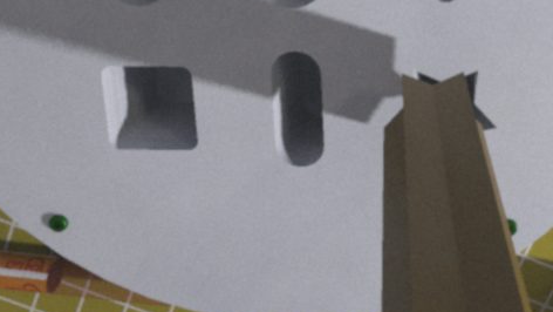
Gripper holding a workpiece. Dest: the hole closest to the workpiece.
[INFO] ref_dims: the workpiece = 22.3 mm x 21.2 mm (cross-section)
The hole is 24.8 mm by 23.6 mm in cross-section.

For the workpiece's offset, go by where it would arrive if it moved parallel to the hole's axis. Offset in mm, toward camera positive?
3.7 mm
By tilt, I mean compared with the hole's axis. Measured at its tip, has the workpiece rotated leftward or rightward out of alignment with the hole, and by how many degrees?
Leftward, 6.1°
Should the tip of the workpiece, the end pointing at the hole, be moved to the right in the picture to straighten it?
Yes
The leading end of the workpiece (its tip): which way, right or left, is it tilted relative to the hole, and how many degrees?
Left, 6.1°
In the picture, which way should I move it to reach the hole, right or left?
right
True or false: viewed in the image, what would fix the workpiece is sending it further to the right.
True
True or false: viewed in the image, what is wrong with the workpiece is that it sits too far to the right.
False
